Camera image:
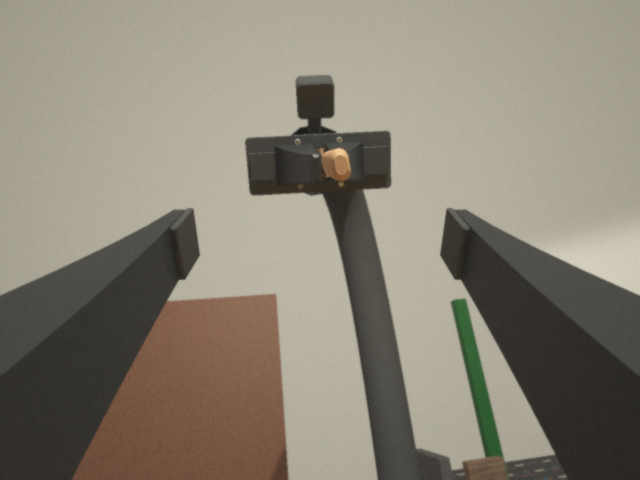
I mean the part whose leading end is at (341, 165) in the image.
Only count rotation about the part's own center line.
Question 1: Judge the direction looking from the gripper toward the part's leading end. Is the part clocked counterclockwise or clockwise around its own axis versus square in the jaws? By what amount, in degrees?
clockwise, 9°
